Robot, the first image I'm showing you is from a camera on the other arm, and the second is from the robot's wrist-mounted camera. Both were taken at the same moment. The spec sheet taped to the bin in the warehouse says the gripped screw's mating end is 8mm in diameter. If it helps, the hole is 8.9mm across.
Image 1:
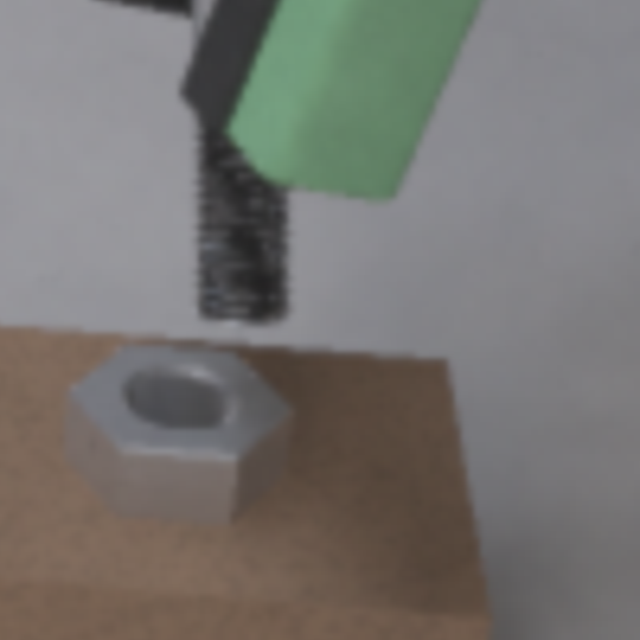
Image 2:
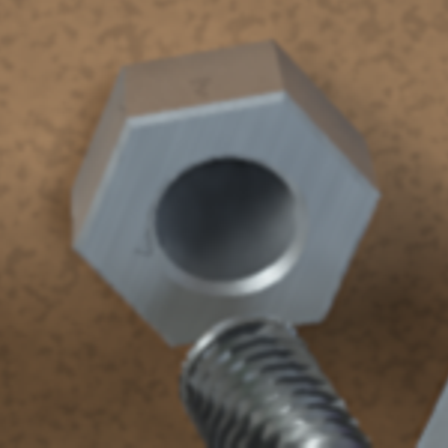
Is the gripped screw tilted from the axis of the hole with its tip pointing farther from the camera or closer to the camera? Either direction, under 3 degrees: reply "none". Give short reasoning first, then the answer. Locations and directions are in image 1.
If it were straight, the gripped screw would be seen about 59° from end-on
It's seen about 73° from end-on
Its back end leans 73 - 59 = 14° farther from the camera, so its tip points closer to the camera
So: closer
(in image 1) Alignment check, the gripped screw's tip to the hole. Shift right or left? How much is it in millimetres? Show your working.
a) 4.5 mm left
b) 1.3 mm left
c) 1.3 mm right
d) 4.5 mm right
Tip at [243, 315], hole at [180, 396]
Gap along the axis ≈ 7.3 mm
Pushed straight in, it lands at [234, 388]
Its miss has a component of 53.4 px right
Scale that way ≈ 11.91 px/mm
Offset = 53.4 / 11.91 = 4.5 mm
So: a
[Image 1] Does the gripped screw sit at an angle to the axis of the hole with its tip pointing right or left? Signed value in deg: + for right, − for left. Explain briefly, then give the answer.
Tip at [243, 315]
10 mm back along its center line: [242, 199]
If it were straight, that would be at [255, 210]
The difference has a component of 13.7 px left
At about 12.32 px/mm, that's 13.7 / 12.32 = 1.1 mm
Its back end leans asin(1.1 / 10) = 6° that way, so its tip points right
So: 6
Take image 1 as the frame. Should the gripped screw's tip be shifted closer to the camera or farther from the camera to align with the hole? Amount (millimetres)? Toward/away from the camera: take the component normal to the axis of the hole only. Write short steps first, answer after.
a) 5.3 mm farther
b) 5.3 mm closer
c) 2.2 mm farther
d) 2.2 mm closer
Image 1: tip at [243, 315], hole at [180, 396]
Image 2: tip at [240, 369], hole at [227, 225]
Let g be the gap along the axis, d the offset away from image 1's camera, and s the offset to the right in image 1
s ≈ 4.5 mm
In image 1 it looks 7.3 mm out along the axis: 0.84 g + 0.54 d - 0.01 s = 7.3
In image 2 it looks -0.5 mm across the axis (right is positive): 0.85 d - 0.53 s = -0.5
Solving: g = 7.3 mm, d = 2.2 mm
So: d
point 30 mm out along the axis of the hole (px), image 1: [212, 77]
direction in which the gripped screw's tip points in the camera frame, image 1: [0.04, 0.97, 0.26]
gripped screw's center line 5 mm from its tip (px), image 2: [272, 421]
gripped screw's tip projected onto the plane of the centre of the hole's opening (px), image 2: [230, 295]
